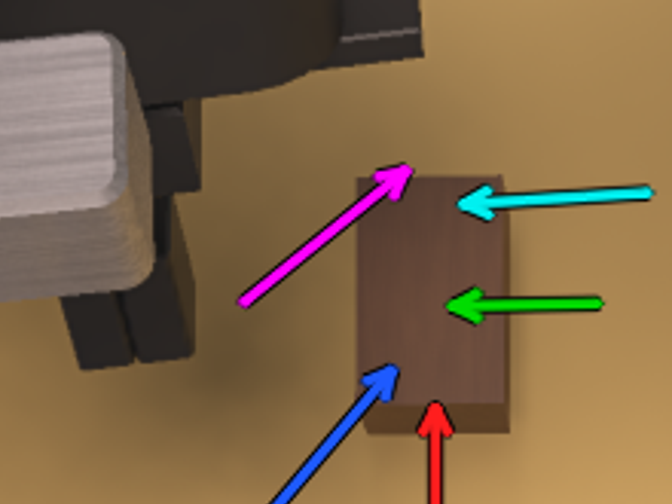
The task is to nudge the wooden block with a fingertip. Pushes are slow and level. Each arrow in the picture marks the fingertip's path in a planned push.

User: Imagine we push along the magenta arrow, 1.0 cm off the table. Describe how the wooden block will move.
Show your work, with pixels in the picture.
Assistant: The push goes from (243, 302) to (405, 170).
In the picture, it goes mostly right.
The center of mass is at (434, 306). Projected to the push's height, it's at (435, 311).
The push's line passes above the center of mass.
Pushing right, above the center of mass, turns it clockwise.
Answer: It slides, and turns clockwise by about 30° (seen from above).
